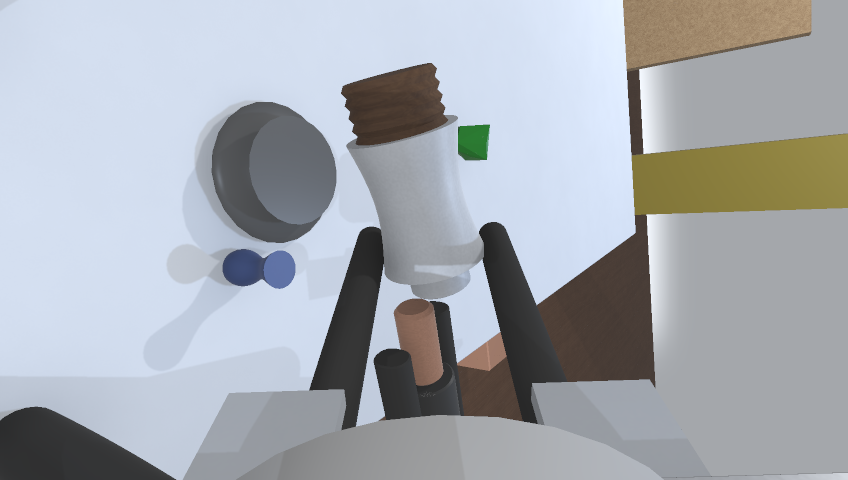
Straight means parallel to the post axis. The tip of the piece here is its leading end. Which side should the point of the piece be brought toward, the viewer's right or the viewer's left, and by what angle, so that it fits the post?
The viewer's left, 6°
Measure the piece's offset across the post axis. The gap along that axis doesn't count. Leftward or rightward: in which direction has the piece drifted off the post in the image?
Rightward
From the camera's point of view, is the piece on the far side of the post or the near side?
The far side
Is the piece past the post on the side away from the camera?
Yes
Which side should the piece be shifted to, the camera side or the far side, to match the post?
The camera side, 4 mm.
